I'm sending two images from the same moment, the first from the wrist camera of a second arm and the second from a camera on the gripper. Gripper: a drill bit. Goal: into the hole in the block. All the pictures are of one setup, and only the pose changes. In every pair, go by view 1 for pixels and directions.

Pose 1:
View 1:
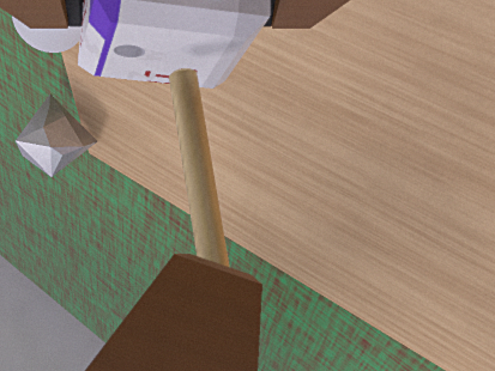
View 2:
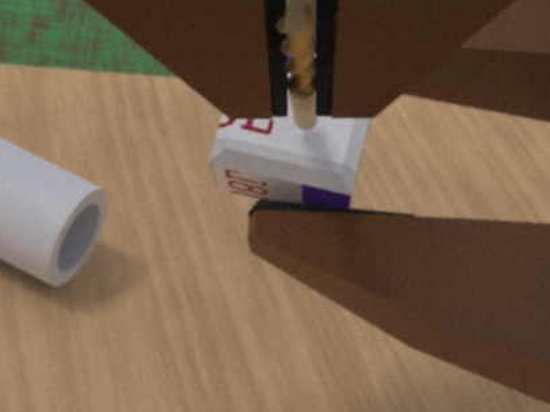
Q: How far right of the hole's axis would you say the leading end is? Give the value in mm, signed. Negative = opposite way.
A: 8
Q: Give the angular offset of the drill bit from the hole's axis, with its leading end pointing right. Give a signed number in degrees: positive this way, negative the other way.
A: -11
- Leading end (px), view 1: [182, 72]
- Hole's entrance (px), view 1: [129, 51]
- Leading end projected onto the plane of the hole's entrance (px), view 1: [183, 53]
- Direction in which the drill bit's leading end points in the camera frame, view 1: [-0.15, -0.95, 0.28]

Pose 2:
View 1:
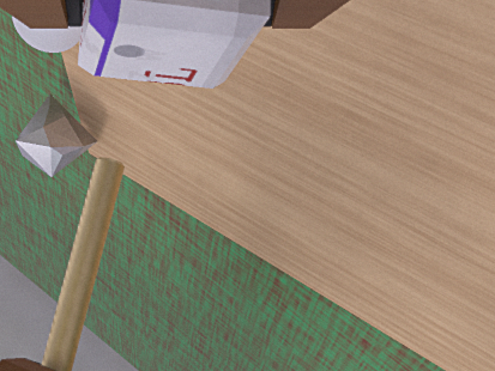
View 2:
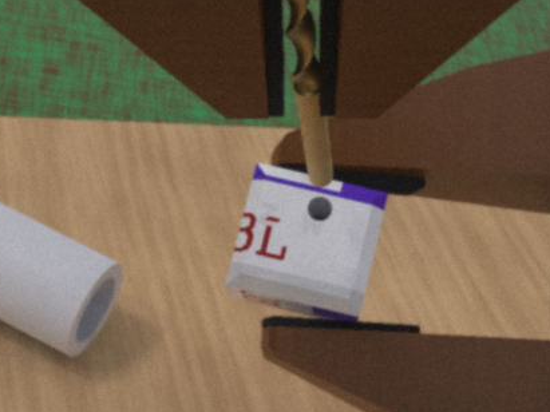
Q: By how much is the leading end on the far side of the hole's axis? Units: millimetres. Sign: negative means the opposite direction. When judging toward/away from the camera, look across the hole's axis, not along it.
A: 0
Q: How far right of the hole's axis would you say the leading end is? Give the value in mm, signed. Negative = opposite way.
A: -2
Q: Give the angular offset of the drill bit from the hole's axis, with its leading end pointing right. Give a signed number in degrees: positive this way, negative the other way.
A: 11
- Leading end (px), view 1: [111, 160]
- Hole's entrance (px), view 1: [129, 51]
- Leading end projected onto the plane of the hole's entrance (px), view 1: [118, 51]
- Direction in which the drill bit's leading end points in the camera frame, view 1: [0.24, -0.95, 0.20]

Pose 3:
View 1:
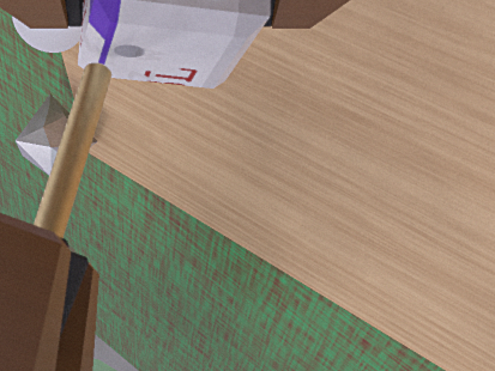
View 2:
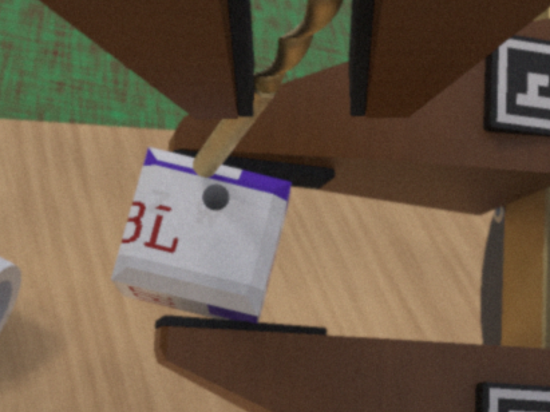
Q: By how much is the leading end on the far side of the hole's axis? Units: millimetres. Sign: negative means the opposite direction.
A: 3
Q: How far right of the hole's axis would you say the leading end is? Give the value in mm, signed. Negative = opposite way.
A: -4
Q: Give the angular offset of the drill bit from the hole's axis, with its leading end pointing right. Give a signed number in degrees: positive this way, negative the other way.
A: 10
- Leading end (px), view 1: [98, 70]
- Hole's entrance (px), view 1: [129, 51]
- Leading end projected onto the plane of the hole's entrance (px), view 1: [99, 55]
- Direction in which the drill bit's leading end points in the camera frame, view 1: [0.19, -0.79, 0.58]

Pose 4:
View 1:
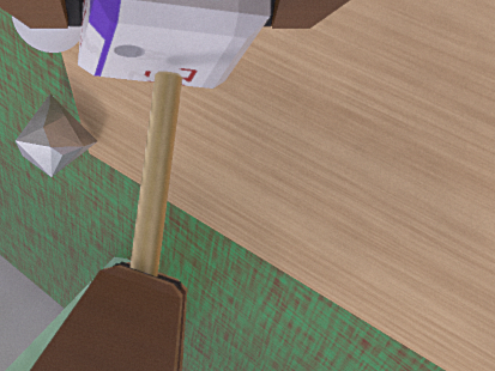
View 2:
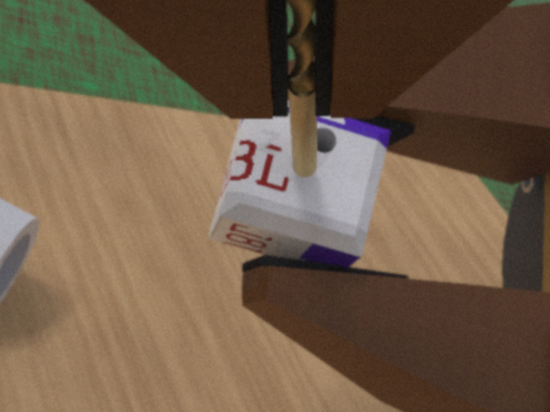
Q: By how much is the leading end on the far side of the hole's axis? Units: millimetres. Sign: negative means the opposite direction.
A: 3
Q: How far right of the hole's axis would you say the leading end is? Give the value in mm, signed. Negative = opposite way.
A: 6
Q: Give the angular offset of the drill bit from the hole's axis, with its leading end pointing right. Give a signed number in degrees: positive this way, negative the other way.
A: 4
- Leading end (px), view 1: [169, 73]
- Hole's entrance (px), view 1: [129, 51]
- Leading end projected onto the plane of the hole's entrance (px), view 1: [169, 61]
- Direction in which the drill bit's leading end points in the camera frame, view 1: [0.13, -0.99, 0.07]
